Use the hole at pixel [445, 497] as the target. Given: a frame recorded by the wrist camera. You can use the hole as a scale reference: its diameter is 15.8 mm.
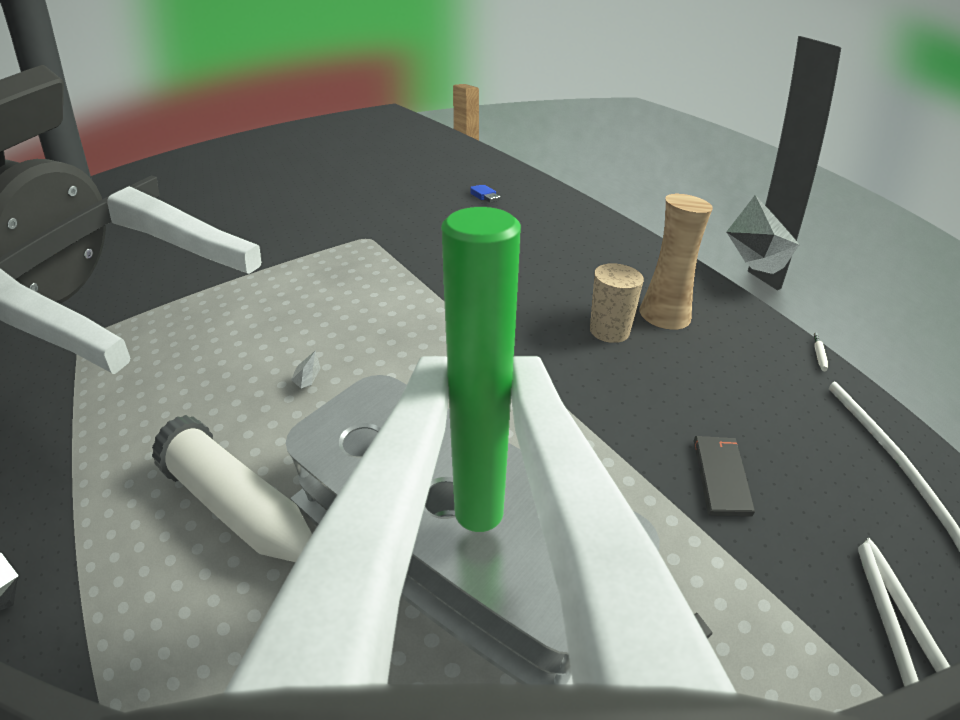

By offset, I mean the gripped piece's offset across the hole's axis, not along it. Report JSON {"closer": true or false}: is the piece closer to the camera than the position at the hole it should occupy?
{"closer": true}
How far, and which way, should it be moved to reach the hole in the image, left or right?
10.9 mm left
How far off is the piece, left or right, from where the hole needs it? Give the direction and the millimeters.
10.9 mm right
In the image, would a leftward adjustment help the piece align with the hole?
Yes
